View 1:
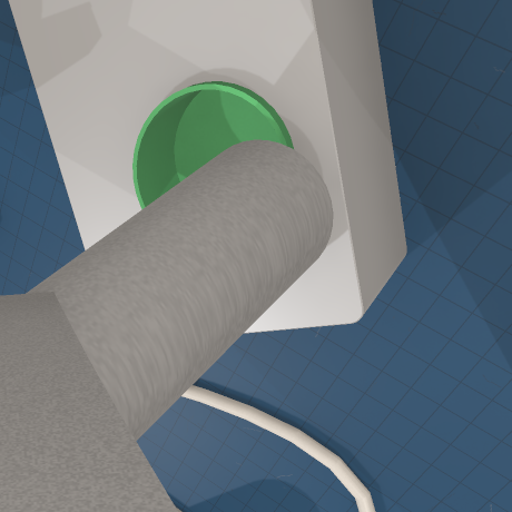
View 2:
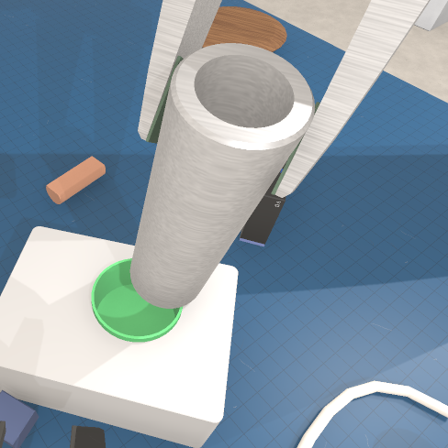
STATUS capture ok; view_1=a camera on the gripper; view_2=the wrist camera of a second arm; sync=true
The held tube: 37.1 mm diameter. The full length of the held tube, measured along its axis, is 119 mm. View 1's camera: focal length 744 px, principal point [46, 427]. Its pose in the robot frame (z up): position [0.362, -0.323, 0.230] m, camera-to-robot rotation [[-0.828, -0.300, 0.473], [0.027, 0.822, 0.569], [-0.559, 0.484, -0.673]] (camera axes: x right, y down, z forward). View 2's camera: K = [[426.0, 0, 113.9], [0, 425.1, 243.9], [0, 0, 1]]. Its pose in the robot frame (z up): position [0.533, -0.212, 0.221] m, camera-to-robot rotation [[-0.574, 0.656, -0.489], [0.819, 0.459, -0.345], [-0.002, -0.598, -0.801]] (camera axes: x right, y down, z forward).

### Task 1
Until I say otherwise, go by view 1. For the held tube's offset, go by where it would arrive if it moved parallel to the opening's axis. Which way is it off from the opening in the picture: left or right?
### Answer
Right

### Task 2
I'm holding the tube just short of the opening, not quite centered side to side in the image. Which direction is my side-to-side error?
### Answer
Rightward.

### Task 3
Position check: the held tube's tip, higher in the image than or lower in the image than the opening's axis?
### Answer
Lower

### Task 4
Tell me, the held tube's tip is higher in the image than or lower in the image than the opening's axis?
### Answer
Lower

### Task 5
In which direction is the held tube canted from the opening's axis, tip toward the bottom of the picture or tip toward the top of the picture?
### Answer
Up

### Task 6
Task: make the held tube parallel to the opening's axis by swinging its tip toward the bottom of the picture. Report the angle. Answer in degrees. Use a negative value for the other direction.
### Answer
+8

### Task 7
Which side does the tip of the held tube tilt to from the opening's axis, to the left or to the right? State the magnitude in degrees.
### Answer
Right, 6°

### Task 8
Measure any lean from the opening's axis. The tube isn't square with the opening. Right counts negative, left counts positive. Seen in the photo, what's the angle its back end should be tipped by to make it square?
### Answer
-6°
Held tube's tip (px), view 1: [263, 212]
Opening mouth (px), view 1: [207, 175]
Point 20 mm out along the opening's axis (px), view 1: [174, 196]
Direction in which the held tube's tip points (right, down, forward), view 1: [0.63, -0.56, 0.53]
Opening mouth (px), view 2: [137, 295]
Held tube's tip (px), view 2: [166, 273]
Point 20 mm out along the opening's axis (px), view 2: [139, 273]
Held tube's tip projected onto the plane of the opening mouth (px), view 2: [166, 276]
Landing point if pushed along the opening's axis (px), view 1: [267, 208]
